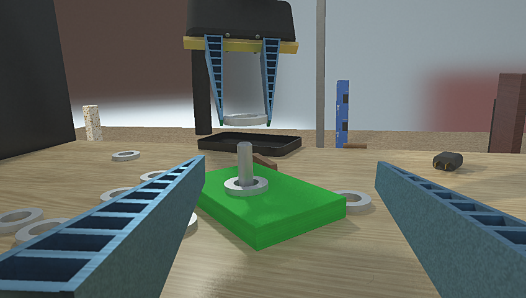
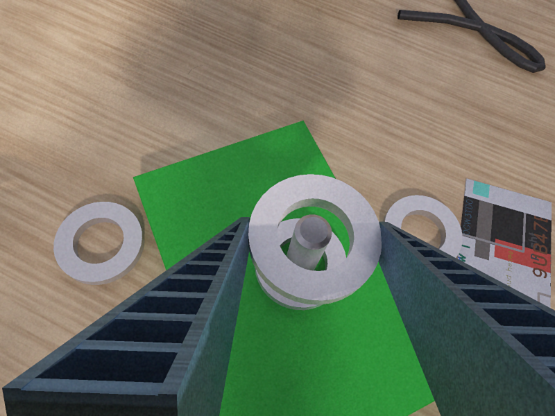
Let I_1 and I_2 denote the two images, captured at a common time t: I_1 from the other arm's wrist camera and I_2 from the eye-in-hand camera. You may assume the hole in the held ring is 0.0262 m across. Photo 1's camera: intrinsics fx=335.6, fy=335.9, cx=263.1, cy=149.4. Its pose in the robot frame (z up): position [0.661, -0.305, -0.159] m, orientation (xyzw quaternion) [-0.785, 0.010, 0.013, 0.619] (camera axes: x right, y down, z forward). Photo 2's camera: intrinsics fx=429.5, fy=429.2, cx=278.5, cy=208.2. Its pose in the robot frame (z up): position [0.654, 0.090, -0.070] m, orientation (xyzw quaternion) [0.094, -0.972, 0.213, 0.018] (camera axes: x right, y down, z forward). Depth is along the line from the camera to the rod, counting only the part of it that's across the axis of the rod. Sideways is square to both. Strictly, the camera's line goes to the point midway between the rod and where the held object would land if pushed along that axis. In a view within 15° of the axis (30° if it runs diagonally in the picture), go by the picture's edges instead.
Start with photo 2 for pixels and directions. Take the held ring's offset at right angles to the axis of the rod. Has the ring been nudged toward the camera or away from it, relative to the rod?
Toward it

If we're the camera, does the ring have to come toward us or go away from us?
away from us

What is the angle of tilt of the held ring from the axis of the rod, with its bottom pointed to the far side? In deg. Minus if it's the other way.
0
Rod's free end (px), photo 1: (244, 142)
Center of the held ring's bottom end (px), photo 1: (245, 122)
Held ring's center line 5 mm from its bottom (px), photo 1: (245, 117)
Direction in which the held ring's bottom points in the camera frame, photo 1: [0.03, 0.97, 0.23]
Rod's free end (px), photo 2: (314, 229)
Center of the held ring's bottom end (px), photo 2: (312, 240)
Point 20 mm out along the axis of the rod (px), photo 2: (322, 209)
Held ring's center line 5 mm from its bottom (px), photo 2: (314, 235)
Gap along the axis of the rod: 18.4 mm
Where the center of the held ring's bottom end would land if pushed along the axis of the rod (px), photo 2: (305, 256)
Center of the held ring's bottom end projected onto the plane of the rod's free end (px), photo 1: (246, 140)

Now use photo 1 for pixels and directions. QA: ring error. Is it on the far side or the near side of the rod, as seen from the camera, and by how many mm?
Far side, 11.6 mm

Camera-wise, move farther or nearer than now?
Nearer
